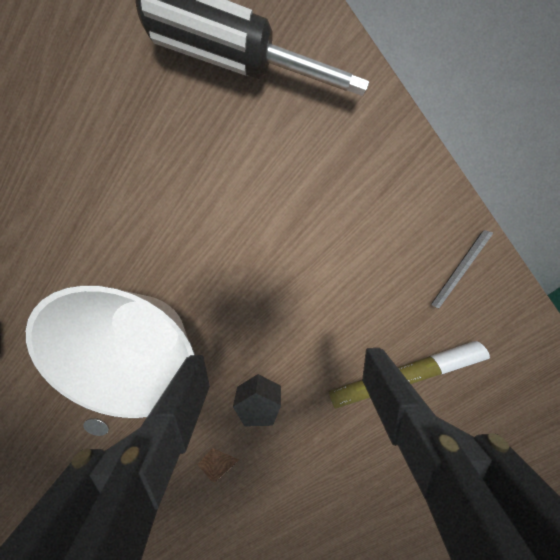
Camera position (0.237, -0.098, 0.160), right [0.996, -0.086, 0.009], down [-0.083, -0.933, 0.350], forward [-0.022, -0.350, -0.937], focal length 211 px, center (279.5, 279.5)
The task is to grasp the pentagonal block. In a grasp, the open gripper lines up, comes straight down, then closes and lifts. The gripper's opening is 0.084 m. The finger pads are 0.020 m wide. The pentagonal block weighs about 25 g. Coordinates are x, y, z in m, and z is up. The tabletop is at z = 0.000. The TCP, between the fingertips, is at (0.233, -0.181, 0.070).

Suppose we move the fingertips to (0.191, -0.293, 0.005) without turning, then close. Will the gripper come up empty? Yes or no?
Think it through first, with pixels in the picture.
Open fingertips: (208, 411) and (290, 408)
Their height above the table: 0.005 m
Way in: clear.
The fingers overlap it by 0.017 m from their tips.
Width at the pads: 0.032 m
Once gripped, the pads press on it about 20° from head-on.
Weight: about 25 g
Center of mass: (258, 401), 0.016 m horizontally from the middle of where it's gripped
The pads can hold that.
Answer: No

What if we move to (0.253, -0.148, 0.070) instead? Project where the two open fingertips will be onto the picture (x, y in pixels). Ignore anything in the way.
(233, 312) and (409, 305)

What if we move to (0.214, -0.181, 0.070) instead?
(172, 373) and (327, 367)

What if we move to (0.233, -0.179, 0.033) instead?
(223, 328) and (343, 323)
